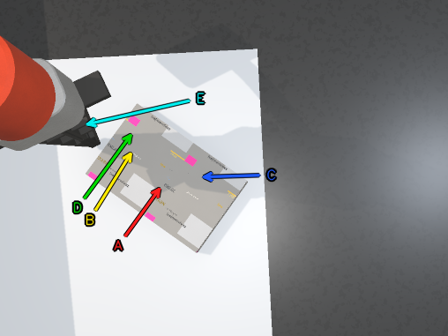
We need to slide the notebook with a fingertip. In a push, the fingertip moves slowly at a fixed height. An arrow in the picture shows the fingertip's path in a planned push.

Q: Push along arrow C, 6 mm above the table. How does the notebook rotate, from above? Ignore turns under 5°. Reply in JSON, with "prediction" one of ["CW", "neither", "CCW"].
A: {"prediction": "CW"}
